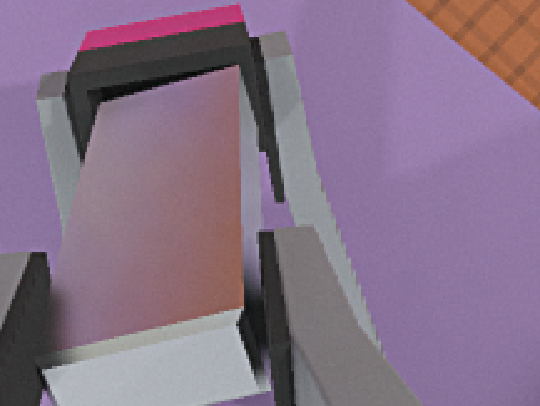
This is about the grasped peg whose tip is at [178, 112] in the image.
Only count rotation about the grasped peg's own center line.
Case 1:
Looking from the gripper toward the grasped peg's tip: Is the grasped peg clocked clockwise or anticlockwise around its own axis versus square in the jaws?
anticlockwise
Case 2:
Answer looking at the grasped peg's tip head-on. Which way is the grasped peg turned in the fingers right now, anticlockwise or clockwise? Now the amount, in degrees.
11.1 degrees clockwise
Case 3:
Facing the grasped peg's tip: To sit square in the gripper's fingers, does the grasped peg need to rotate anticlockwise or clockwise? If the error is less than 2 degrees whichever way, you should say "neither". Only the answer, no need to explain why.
anticlockwise
